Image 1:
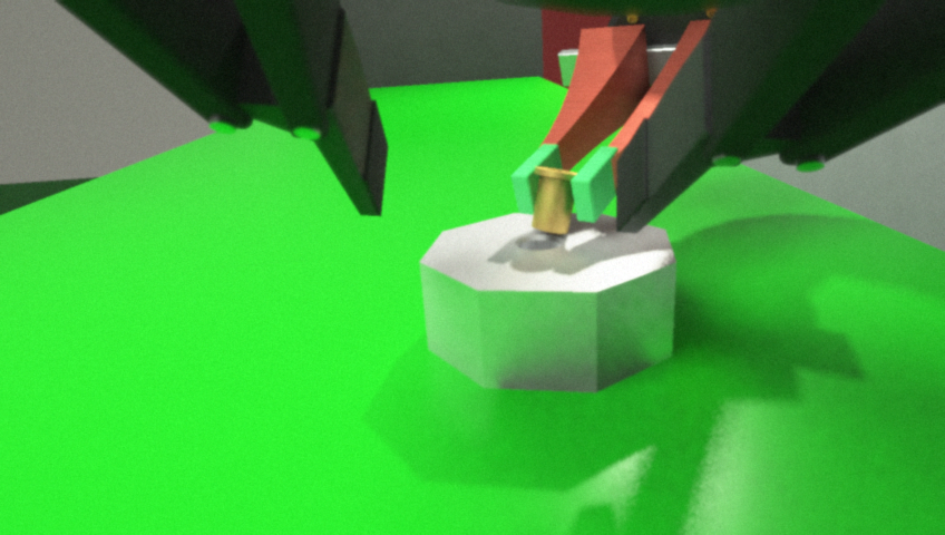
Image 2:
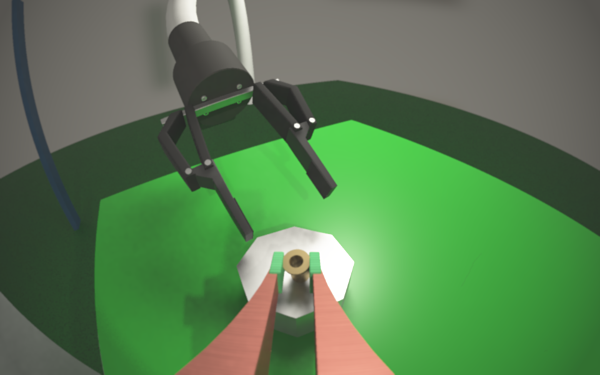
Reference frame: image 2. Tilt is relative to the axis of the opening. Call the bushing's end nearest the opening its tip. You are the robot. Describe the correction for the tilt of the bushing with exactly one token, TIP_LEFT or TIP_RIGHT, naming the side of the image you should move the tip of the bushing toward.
TIP_LEFT
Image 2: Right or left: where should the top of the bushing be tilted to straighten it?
right
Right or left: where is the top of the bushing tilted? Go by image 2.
left
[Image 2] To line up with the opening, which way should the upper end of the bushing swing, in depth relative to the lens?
Away from the lens
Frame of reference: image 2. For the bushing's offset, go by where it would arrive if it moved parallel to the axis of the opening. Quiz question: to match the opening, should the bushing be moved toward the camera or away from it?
Away from it
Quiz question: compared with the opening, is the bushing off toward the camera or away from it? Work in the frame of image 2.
Toward it
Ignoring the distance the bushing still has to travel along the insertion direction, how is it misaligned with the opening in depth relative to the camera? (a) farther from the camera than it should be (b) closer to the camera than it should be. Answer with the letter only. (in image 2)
b
